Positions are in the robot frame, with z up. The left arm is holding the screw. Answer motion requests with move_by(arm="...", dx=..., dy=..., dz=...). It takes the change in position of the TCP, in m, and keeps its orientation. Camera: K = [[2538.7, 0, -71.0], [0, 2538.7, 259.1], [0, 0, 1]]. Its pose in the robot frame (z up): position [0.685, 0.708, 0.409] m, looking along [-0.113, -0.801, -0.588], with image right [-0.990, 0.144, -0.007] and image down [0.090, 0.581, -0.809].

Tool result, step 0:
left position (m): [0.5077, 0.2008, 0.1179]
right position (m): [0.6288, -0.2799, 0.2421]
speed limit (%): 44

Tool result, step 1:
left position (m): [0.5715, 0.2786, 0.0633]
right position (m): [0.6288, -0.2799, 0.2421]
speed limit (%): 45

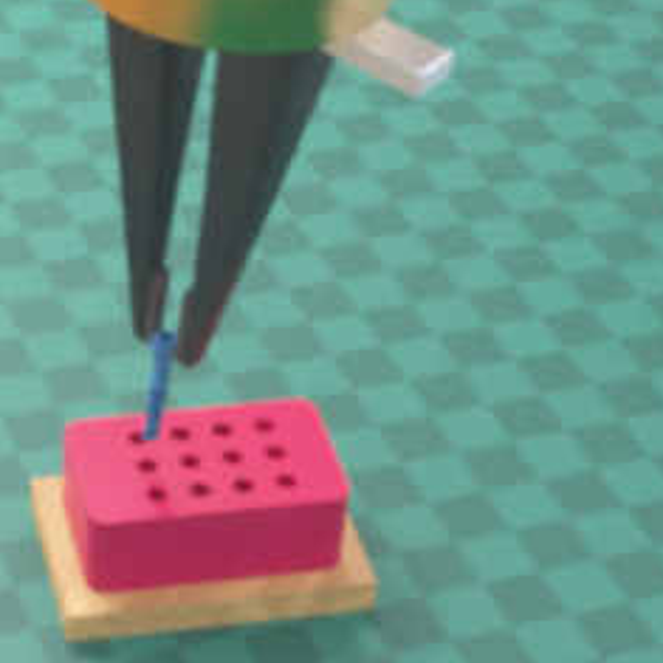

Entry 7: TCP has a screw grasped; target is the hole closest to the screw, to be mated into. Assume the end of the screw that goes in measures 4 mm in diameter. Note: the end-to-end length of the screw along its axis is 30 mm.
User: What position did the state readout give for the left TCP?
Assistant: [0.5715, 0.2786, 0.0633]
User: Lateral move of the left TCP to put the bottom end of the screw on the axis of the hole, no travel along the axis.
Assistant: move_by(arm="left", dx=0.0006, dy=0.0006, dz=0.0000)
